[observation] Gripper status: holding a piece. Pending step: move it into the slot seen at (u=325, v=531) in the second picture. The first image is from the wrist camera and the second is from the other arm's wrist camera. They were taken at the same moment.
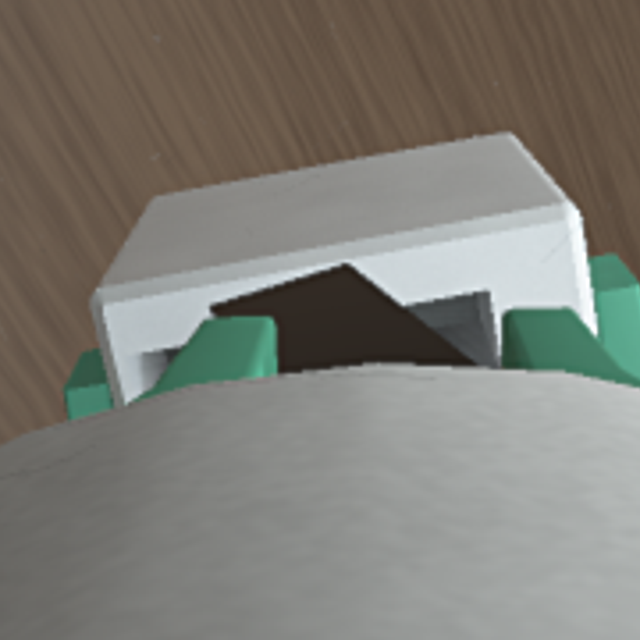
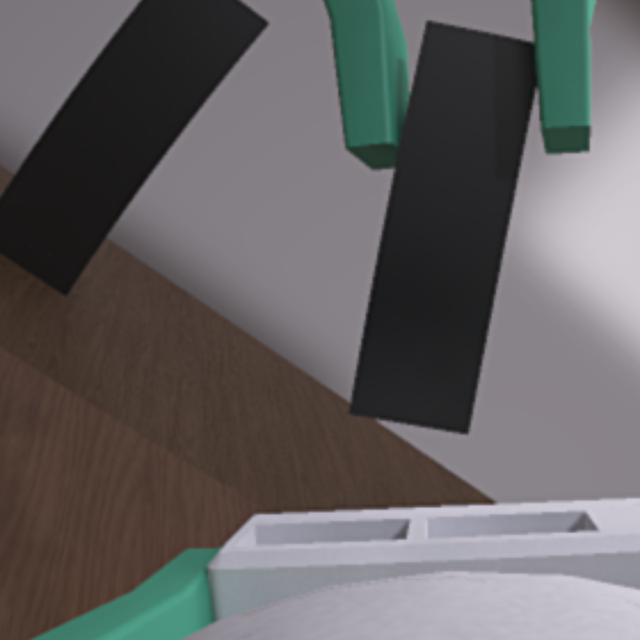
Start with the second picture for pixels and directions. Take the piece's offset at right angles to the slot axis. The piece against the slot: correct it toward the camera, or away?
toward the camera

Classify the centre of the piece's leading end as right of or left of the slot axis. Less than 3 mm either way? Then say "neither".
Right

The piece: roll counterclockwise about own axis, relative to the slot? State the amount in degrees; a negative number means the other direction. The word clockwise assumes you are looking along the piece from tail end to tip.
4

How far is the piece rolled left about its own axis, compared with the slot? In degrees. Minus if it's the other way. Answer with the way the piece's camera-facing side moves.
-4

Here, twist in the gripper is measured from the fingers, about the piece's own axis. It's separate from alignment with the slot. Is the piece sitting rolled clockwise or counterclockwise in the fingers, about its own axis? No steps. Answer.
Counterclockwise

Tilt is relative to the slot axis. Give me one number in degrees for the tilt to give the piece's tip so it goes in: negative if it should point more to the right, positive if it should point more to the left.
-13°

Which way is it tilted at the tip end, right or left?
left
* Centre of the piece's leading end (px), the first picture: (286, 313)
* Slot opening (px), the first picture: (220, 387)
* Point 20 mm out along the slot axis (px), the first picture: (212, 428)
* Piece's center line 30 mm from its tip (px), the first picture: (328, 361)
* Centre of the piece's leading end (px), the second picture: (408, 422)
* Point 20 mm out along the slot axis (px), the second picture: (318, 420)
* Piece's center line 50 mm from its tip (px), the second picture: (456, 166)
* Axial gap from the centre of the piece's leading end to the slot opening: 17 mm
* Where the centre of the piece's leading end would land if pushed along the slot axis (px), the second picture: (412, 510)
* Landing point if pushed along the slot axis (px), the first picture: (289, 284)

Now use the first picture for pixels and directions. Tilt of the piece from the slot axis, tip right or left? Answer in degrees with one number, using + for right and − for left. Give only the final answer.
-12

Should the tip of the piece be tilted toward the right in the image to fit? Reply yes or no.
yes
